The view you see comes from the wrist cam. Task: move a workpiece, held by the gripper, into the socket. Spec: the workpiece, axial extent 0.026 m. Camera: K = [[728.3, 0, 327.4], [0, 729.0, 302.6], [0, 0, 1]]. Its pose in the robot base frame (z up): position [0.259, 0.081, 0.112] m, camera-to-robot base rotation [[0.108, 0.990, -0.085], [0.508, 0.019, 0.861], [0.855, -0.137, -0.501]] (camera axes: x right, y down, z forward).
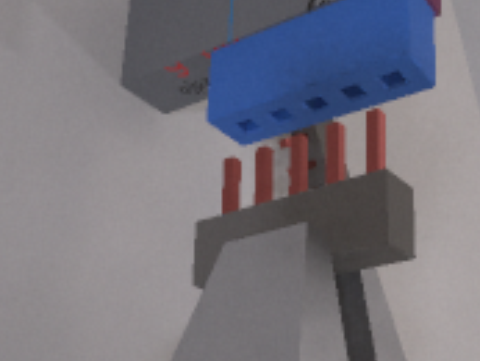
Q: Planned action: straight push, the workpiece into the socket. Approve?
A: Not yet. Roll the workpiece 3° clockwise, as seen from its rear end. Shift the workpiece 2.9 mm to the right and 1.9 mm away from the viewer. Then guide it straight in.
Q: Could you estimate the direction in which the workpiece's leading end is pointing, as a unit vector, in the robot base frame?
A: [-0.98, 0.22, 0.00]
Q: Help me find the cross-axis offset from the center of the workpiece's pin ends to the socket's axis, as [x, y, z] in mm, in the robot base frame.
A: [0.8, 3.1, 1.3]
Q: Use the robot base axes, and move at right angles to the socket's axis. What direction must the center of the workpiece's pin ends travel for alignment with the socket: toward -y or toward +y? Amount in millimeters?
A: 3.1 mm +y
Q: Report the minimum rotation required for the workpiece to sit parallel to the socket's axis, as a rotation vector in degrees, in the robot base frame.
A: [0, 0, -1]
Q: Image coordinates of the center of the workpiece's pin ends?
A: (299,138)
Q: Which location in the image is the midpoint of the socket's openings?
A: (315,105)
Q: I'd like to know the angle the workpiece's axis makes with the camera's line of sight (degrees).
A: 62
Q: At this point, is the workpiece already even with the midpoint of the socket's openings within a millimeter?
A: No
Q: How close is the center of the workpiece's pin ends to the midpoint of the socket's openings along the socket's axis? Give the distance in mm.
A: 8.0 mm
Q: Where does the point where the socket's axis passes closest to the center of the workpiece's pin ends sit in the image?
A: (315,143)
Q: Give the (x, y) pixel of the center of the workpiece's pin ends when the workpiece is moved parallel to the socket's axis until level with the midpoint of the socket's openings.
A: (300,99)
